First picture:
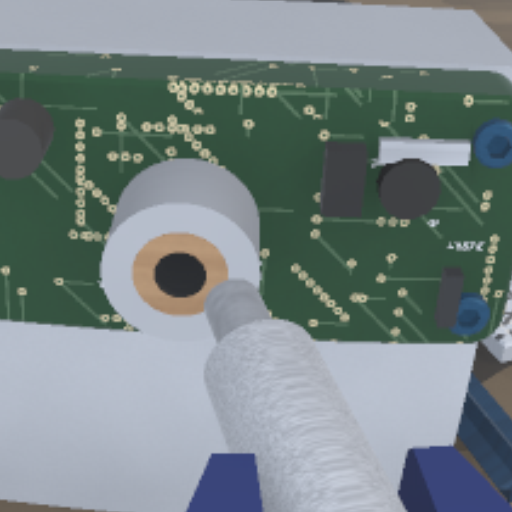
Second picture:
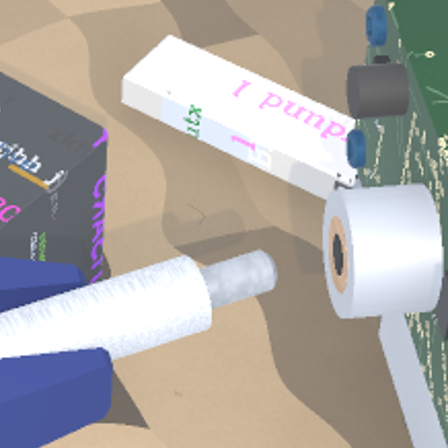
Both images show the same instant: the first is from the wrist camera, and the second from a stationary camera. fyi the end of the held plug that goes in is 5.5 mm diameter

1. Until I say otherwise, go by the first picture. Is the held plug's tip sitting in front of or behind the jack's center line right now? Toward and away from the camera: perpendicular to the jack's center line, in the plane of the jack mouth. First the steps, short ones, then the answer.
The first picture: tip at (229, 298), jack at (180, 275)
The second picture: tip at (270, 268), jack at (338, 254)
Let g be the gap along the axis, d the offset away from the first picture's camera, and s the offset to the right in the first picture
s ≈ 5.3 mm
In the first picture it looks 1.6 mm out along the axis: 0.51 g + 0.86 d - 0.04 s = 1.6
In the second picture it looks 8.9 mm out along the axis: 0.97 g + 0.17 d - 0.16 s = 8.9
Solving: g = 10.8 mm, d = -4.3 mm
Answer: in front
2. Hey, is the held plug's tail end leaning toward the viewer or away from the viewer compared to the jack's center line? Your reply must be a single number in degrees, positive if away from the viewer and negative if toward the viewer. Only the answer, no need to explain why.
1
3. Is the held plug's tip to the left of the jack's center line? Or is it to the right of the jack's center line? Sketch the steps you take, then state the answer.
Tip at (229, 298), jack at (180, 275)
Gap along the axis ≈ 10.8 mm
Pushed straight in, it lands at (231, 245)
Its miss has a component of 48.9 px to the right
Scale that way ≈ 9.3 px/mm
Offset = 48.9 / 9.3 = 5.3 mm
Answer: right
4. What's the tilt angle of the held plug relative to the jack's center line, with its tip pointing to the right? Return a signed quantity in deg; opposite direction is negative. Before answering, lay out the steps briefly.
Tip at (229, 298)
20 mm back along its center line: (291, 433)
If it were straight, that would be at (223, 430)
The difference has a component of 68.4 px to the right
At about 12.71 px/mm, that's 68.4 / 12.71 = 5.4 mm
Its tail end leans asin(5.4 / 20) = 16° that way, so its tip points to the left
Answer: -16
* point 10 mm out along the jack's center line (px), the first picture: (173, 325)
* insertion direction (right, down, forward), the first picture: [0.10, -0.30, 0.95]
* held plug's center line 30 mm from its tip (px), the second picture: (60, 335)
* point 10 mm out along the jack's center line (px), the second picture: (265, 260)
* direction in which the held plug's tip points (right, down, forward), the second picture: [0.91, -0.30, 0.27]
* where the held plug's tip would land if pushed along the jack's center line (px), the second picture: (350, 261)
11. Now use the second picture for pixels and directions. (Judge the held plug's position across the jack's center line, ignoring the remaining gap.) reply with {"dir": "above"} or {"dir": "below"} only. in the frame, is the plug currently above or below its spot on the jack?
{"dir": "below"}
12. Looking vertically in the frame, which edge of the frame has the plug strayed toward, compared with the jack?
The bottom edge
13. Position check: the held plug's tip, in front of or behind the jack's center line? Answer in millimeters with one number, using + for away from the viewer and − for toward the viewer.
-6.7
